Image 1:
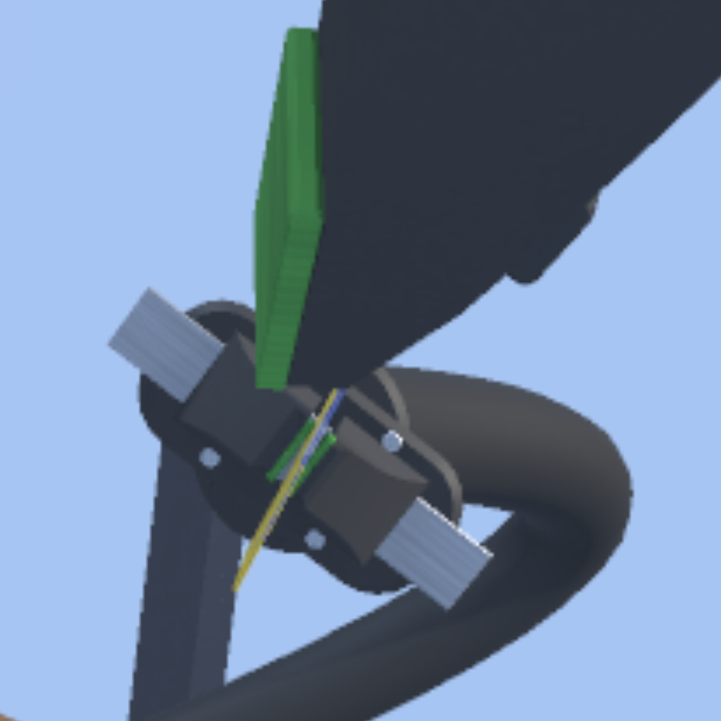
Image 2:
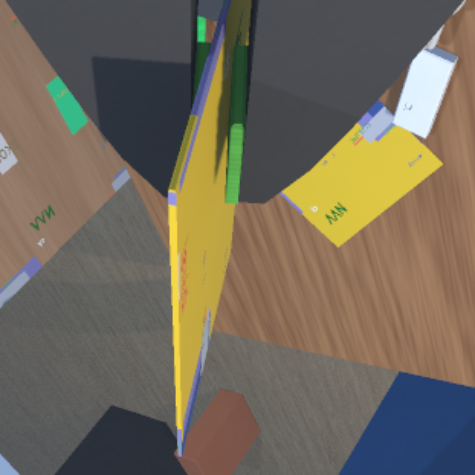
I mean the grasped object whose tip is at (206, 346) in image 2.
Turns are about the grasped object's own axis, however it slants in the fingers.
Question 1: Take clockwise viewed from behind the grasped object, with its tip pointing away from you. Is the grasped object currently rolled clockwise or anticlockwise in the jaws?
Clockwise
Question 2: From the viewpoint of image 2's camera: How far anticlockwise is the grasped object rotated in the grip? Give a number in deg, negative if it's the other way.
-9
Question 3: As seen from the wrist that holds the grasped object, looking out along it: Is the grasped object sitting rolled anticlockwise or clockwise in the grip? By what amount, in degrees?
9° clockwise
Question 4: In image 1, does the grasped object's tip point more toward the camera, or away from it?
Toward
